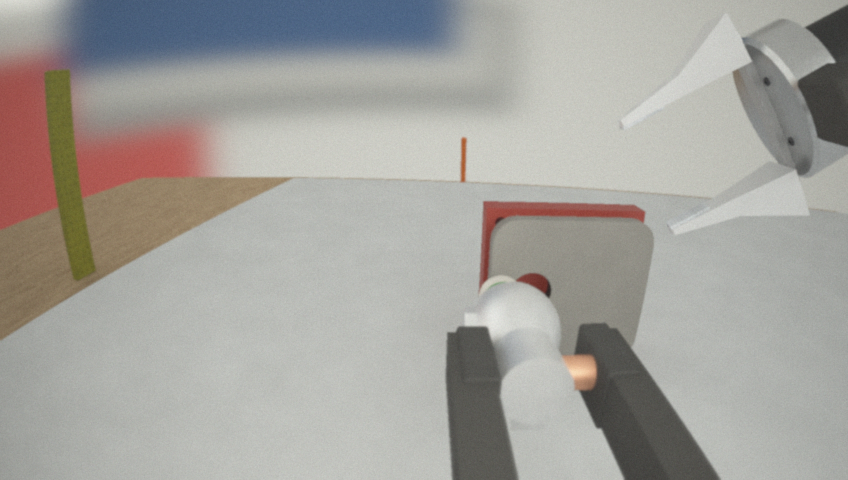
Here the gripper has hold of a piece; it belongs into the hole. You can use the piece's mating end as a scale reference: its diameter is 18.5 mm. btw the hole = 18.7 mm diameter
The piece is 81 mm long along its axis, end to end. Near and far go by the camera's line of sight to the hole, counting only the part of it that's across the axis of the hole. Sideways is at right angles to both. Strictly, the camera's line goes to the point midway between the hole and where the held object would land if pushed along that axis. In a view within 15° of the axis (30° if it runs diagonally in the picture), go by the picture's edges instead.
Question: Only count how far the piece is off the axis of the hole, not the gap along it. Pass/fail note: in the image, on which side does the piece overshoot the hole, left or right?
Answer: Left
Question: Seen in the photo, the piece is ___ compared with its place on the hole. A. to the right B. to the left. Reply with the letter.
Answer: B
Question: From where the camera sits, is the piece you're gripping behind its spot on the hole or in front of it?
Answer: In front
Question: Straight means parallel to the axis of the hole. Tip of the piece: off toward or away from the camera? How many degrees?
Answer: Away, 7°
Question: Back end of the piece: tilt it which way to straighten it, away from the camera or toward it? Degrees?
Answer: Away from the camera, 7°
